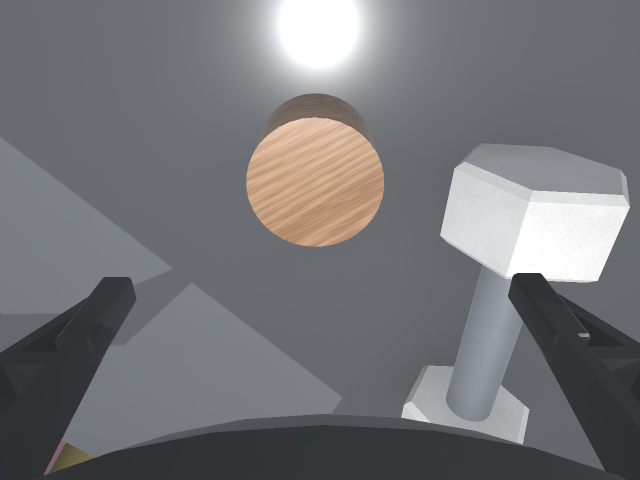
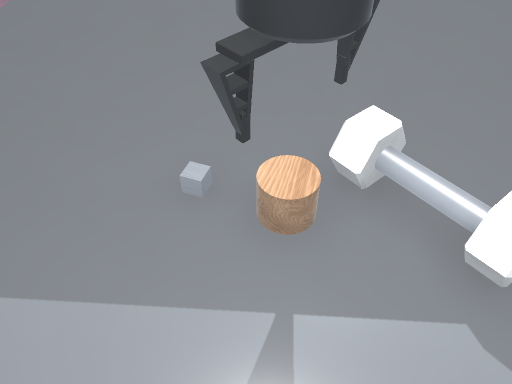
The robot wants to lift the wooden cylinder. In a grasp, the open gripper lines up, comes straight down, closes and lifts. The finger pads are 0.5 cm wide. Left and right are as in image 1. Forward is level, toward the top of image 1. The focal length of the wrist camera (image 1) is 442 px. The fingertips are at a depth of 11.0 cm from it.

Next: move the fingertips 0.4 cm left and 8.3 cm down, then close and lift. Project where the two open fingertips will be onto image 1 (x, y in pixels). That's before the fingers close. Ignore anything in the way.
(197, 171) and (422, 169)

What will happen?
It's held firmly, and lifts cleanly.

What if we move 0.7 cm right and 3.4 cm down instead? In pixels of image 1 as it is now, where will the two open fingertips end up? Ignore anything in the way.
(196, 225) and (490, 222)

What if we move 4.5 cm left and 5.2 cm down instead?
(62, 202) and (326, 199)

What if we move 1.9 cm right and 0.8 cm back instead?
(215, 314) and (577, 310)
